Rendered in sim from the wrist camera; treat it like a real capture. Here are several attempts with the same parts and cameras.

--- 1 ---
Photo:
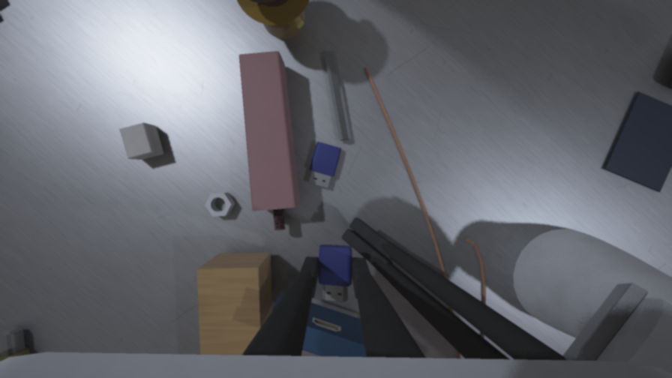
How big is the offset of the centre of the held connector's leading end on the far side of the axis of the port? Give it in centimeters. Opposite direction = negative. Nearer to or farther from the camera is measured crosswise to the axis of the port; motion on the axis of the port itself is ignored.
0.16
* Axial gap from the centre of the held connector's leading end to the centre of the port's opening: 1.43 cm

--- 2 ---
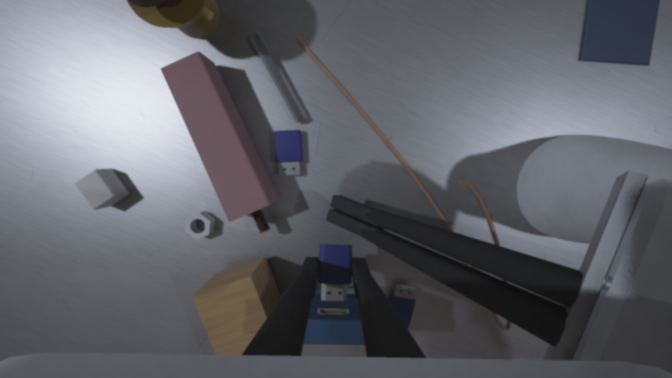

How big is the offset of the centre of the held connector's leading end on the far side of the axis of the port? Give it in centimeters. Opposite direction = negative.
0.58
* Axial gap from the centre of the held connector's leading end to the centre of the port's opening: 0.36 cm

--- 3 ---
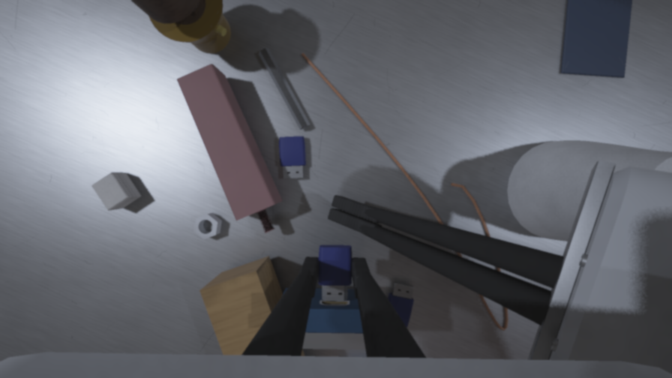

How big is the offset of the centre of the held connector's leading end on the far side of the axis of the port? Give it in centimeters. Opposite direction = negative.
0.00
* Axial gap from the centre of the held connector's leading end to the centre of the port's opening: 0.19 cm

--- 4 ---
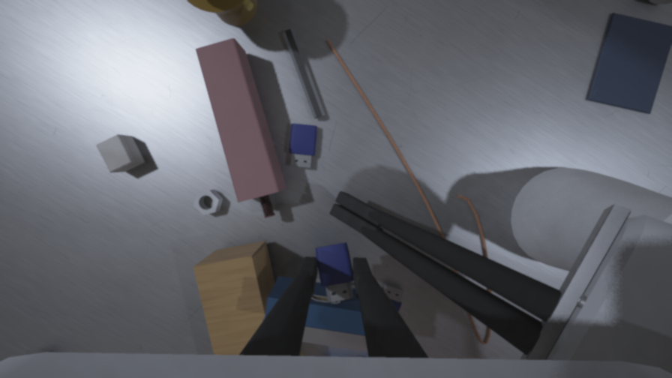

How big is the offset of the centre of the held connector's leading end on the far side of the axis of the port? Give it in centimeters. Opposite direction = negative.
-0.31
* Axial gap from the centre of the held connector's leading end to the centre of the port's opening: 0.28 cm

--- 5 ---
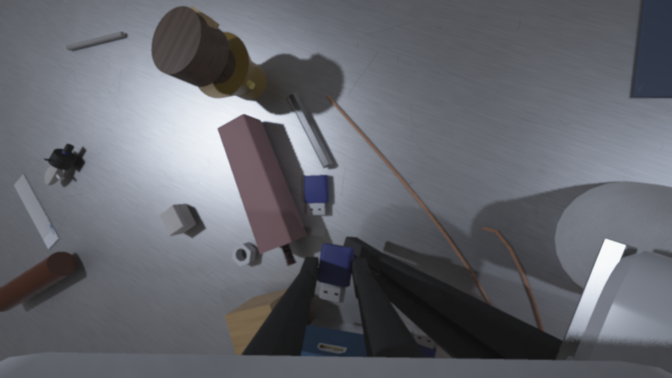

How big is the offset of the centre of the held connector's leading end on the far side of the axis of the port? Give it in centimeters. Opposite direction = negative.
-0.34
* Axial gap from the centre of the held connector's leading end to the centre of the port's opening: 2.90 cm

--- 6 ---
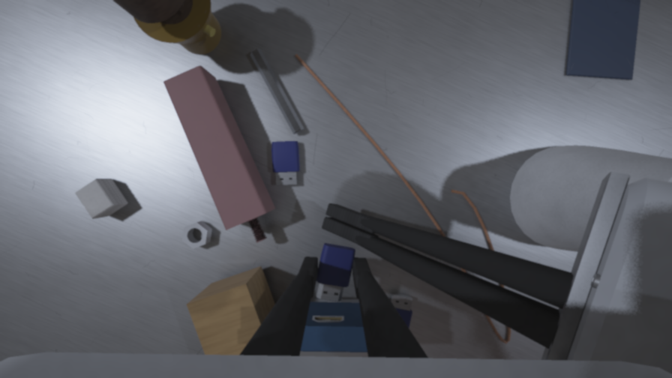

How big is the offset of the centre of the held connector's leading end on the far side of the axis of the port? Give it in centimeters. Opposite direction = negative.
0.99
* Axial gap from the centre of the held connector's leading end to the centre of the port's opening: 0.68 cm

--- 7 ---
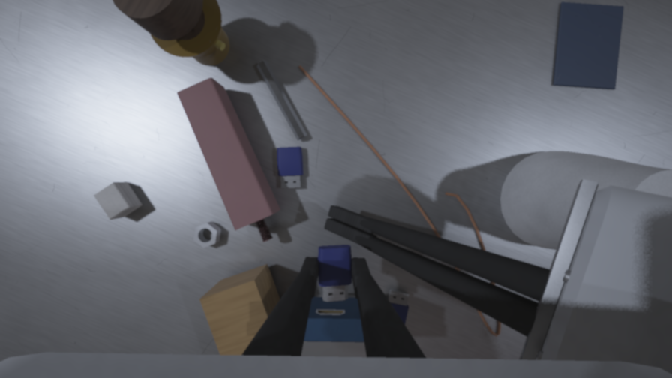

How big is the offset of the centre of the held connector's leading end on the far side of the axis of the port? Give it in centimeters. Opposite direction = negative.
-0.45
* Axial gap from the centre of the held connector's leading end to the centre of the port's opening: 0.92 cm

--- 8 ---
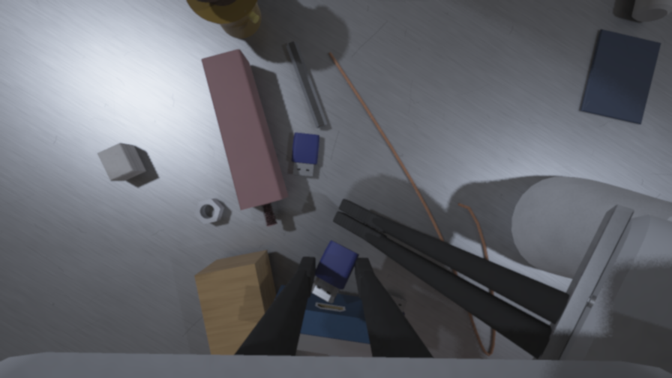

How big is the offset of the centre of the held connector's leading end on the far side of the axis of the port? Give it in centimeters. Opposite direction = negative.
-0.06
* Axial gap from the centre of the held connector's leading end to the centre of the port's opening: 0.50 cm
